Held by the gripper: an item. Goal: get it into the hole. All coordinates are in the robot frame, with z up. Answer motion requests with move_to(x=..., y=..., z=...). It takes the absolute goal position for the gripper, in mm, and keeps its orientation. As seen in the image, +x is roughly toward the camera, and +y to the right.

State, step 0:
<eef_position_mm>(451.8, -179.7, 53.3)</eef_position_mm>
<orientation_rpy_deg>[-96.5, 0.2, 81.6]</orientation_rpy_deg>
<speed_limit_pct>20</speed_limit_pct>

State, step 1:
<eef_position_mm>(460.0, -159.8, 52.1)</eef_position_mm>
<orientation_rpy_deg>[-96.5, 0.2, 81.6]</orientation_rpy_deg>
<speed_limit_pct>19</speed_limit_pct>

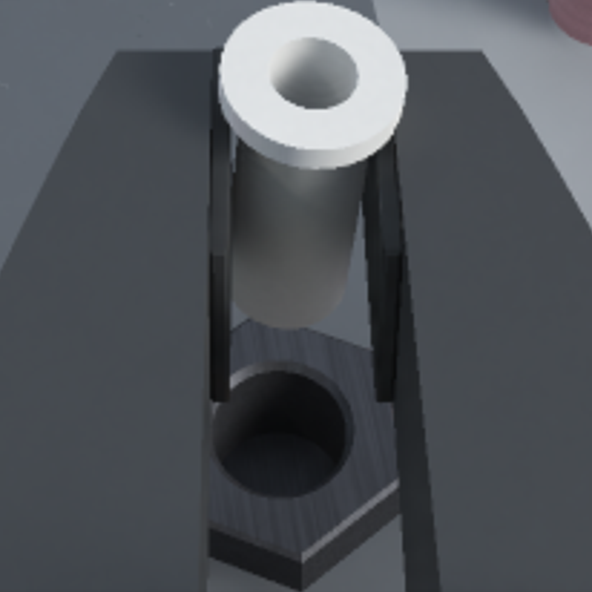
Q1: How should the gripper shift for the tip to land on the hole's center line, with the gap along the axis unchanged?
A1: move_to(x=459.1, y=-160.0, z=52.1)

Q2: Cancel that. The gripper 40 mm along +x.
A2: move_to(x=500.0, y=-159.8, z=52.1)
